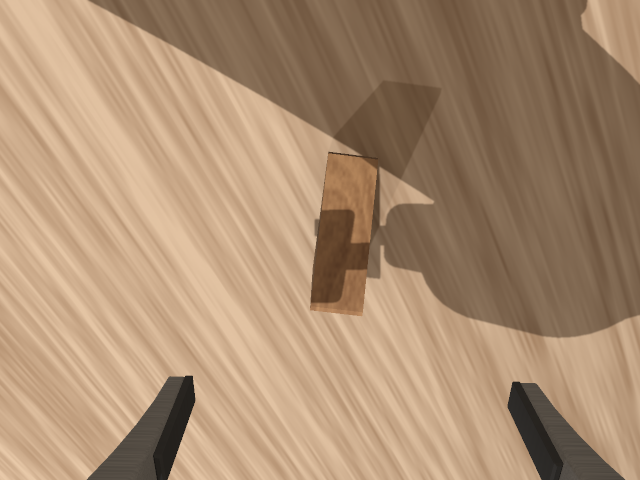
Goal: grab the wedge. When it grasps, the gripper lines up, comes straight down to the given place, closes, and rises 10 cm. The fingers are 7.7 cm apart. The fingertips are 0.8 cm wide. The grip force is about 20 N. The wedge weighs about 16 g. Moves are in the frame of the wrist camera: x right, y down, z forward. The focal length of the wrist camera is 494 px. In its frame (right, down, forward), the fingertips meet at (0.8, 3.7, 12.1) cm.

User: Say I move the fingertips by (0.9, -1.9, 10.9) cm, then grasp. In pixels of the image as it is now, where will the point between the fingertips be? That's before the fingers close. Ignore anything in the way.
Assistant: (355, 277)

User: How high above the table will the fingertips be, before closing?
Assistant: 1.2 cm

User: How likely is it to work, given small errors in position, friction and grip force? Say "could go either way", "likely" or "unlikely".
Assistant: likely

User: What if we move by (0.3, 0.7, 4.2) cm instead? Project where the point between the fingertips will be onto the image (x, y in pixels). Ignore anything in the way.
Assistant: (351, 371)

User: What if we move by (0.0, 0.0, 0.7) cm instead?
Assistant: (349, 382)
